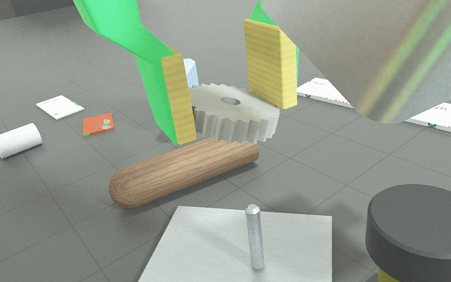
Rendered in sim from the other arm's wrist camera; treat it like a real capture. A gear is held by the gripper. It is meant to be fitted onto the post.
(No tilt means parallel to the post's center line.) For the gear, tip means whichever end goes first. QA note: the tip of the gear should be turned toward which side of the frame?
Right

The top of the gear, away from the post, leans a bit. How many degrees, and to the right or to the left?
16° to the right

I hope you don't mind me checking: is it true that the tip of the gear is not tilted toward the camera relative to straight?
No

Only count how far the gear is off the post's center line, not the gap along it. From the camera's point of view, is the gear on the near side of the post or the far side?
The far side.

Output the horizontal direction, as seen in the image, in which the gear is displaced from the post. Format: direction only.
left

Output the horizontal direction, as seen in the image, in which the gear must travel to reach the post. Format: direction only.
right
